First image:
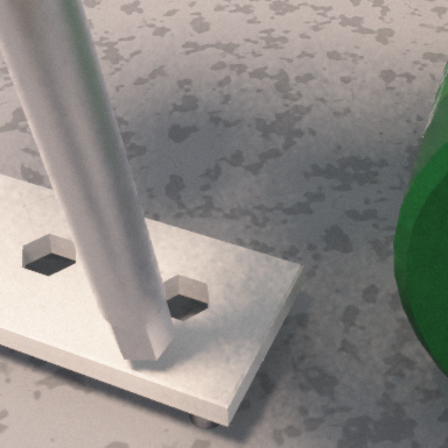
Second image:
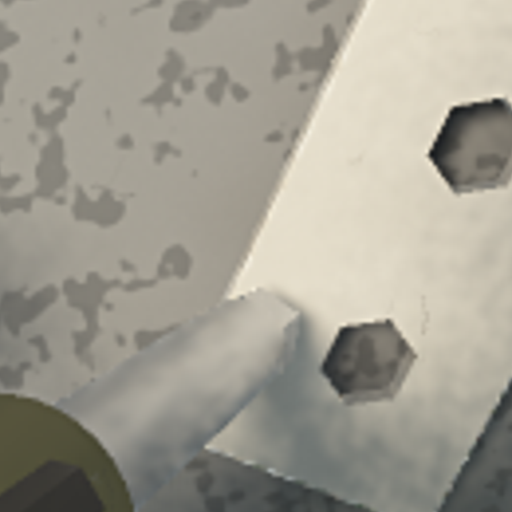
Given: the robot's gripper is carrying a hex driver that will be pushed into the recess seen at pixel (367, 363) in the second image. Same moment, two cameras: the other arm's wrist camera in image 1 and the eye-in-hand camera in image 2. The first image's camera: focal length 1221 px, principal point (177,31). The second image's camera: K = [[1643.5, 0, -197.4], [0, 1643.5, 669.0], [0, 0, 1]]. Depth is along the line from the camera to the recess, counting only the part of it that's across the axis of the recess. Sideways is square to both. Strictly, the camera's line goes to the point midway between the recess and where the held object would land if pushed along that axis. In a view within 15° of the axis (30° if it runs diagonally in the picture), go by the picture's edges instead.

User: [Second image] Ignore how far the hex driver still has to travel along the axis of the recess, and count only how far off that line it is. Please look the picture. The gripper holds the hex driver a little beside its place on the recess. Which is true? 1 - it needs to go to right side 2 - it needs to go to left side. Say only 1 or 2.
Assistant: 1

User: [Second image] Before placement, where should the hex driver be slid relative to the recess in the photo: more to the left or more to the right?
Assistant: It should be slid more to the right.

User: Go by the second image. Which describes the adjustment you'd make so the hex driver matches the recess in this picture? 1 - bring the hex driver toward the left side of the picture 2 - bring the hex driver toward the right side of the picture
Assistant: 2

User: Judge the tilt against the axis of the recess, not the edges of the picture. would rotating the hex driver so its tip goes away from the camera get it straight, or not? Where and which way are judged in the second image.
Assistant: no

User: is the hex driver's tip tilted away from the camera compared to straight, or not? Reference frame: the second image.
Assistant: yes

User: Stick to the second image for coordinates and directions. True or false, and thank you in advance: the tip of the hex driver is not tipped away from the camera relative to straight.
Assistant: False

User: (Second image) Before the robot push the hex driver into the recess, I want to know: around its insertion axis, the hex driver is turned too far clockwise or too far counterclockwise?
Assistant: Too far counterclockwise

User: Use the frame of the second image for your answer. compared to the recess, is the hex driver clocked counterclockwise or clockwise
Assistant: counterclockwise

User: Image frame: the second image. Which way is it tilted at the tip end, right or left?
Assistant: right

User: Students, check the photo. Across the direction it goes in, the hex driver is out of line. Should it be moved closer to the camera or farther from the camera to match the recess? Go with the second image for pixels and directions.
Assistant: Farther
